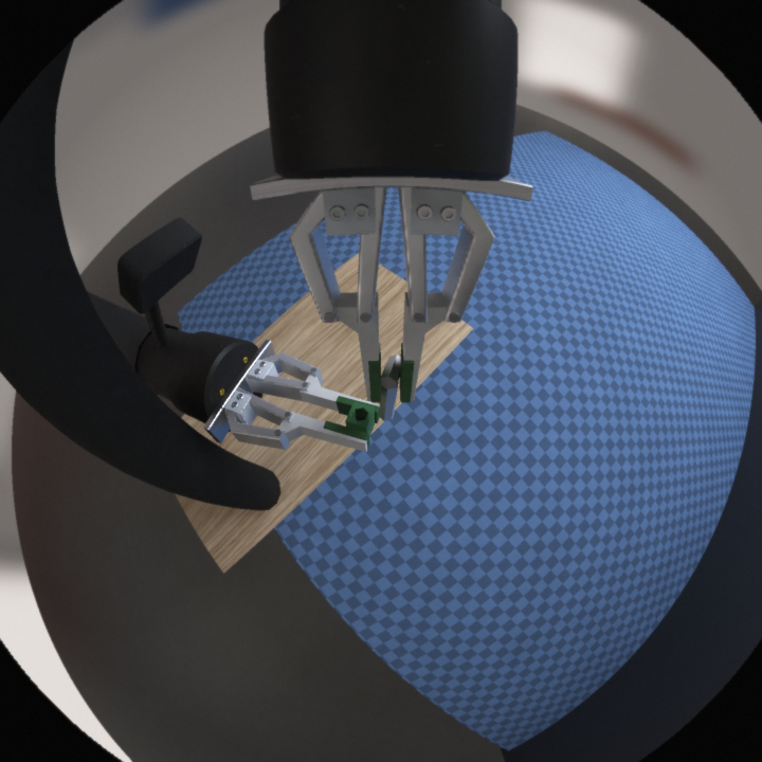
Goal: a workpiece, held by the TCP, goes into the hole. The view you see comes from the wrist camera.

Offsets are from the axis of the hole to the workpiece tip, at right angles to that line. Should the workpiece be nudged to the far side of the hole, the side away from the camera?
Yes
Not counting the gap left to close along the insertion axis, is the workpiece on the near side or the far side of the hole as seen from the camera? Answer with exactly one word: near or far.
near
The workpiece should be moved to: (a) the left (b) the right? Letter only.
a
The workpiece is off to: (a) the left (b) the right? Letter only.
b
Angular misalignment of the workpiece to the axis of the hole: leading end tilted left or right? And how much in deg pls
Left, 2°
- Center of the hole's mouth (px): (360, 414)
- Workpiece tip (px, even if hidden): (386, 415)
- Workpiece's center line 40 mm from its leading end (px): (391, 370)
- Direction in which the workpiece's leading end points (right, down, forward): [-0.05, 0.67, 0.74]
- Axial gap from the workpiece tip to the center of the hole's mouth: 4.6 mm
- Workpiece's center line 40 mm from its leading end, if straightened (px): (389, 374)
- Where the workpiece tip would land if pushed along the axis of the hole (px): (386, 419)
